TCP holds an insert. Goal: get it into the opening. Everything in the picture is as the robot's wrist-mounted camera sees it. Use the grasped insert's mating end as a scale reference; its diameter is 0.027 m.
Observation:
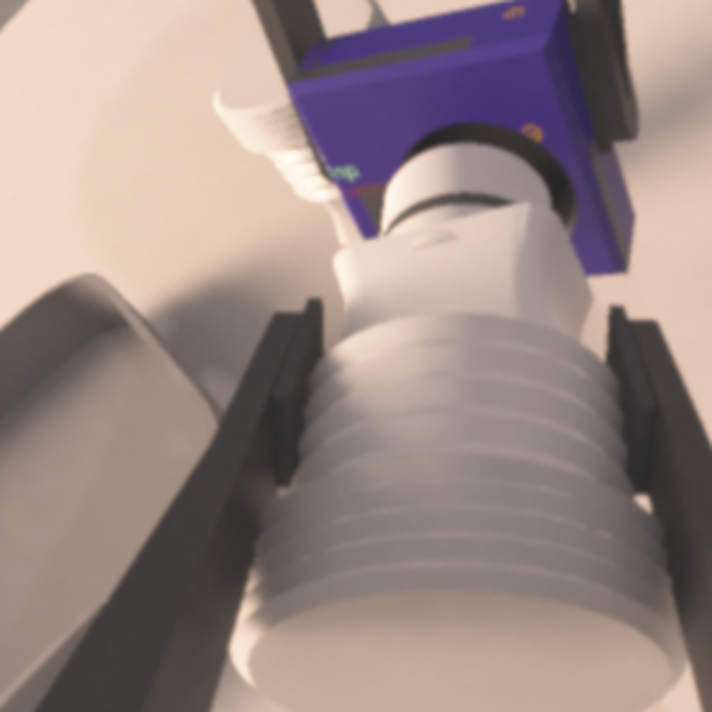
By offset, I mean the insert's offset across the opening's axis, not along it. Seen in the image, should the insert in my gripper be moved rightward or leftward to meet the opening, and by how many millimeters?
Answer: Rightward, 2.8 mm

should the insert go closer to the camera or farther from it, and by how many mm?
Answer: farther from the camera, 6.9 mm

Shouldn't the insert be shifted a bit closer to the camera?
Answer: No

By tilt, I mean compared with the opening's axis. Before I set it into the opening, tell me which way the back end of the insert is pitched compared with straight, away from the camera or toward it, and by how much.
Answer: Away from the camera by 3°

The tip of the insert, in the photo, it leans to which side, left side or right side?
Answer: left

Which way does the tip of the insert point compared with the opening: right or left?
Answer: Left

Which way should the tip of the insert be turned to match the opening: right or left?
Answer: Right
